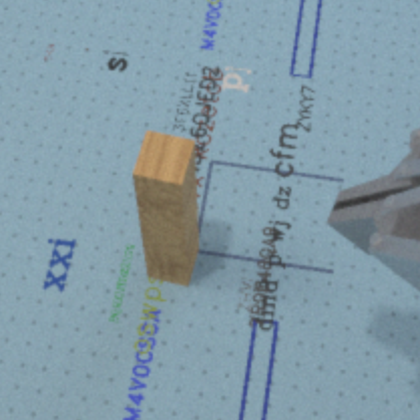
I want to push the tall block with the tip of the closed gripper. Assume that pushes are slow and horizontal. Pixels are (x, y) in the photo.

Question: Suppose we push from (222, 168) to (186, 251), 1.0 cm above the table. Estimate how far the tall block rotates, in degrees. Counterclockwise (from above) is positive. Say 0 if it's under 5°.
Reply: -43

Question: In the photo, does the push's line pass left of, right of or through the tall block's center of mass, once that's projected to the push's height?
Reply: Right of it

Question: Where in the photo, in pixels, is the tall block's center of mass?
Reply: (169, 214)

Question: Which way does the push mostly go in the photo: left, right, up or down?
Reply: down
